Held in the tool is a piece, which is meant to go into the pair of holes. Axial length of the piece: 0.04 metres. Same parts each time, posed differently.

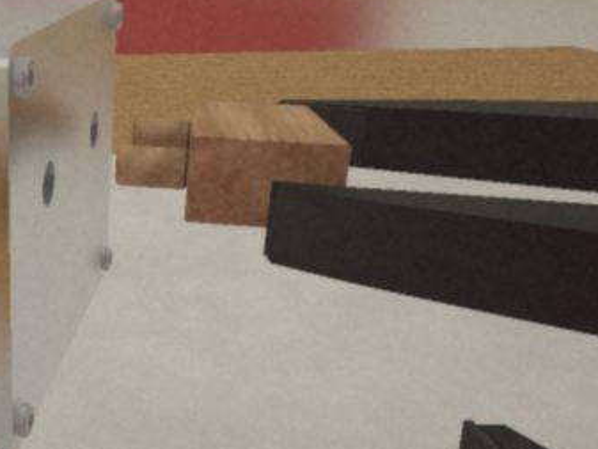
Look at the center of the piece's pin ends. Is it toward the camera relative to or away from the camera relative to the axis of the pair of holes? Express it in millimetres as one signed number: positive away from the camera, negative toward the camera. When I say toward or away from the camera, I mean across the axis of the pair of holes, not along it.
6.0

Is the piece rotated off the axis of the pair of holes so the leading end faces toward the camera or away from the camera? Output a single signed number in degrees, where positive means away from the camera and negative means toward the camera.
-4

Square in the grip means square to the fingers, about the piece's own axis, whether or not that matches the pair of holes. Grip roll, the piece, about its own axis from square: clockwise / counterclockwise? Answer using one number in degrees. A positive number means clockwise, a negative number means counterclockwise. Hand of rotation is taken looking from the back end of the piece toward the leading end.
6

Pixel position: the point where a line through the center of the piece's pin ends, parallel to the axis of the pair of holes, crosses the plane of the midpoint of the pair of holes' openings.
[80, 144]

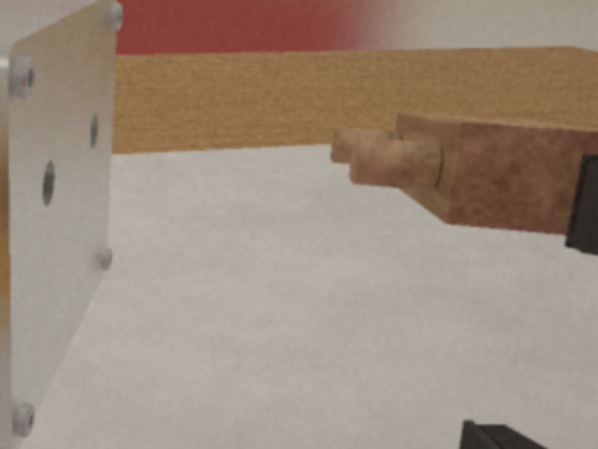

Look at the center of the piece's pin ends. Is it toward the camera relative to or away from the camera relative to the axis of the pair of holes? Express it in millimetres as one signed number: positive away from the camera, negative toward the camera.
-5.1

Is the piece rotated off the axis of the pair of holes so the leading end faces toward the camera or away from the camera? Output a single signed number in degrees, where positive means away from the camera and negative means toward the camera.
0

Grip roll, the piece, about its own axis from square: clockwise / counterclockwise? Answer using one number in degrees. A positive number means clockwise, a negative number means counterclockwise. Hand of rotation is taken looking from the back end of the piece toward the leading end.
0

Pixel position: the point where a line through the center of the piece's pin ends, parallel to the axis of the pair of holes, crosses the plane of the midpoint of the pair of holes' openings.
[70, 129]

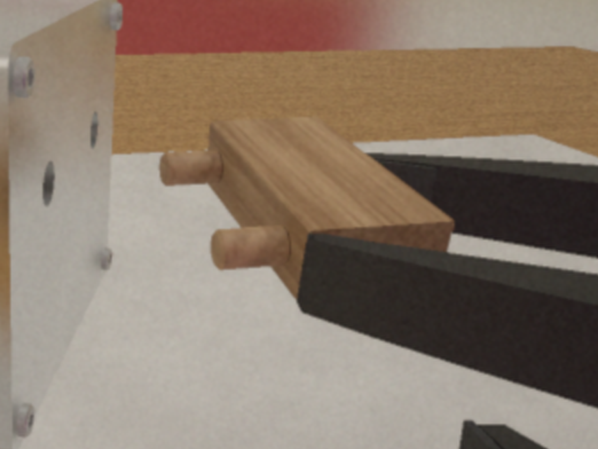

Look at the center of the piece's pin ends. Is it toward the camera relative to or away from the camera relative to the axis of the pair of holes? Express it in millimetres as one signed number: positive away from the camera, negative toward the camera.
3.0

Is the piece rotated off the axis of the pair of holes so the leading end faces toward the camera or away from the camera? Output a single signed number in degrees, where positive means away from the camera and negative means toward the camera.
-20

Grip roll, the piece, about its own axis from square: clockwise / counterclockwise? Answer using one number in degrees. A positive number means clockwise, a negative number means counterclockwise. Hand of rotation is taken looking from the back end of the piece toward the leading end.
-5

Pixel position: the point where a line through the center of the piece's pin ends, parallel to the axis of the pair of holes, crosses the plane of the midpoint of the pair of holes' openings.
[73, 194]

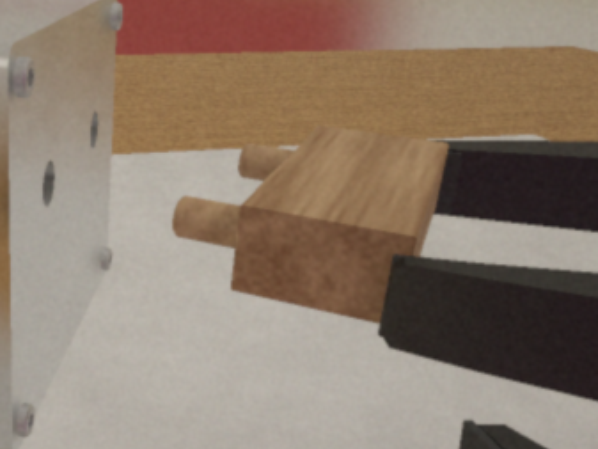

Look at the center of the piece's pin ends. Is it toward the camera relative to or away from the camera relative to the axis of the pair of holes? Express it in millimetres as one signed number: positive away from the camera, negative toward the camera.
0.5

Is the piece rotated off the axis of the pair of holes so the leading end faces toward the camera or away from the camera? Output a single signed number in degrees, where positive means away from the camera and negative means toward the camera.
13

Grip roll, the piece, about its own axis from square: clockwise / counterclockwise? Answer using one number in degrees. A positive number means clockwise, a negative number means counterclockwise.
0

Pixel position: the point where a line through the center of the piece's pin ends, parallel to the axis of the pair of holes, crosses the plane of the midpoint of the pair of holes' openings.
[72, 172]
